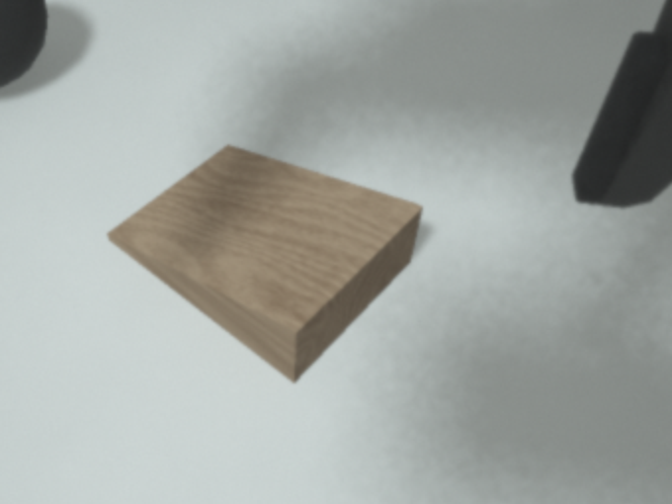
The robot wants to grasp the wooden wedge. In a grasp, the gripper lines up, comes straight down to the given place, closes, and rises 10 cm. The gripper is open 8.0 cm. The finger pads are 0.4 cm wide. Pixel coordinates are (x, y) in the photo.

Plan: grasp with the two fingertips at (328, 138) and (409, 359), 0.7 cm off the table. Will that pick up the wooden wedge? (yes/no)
no
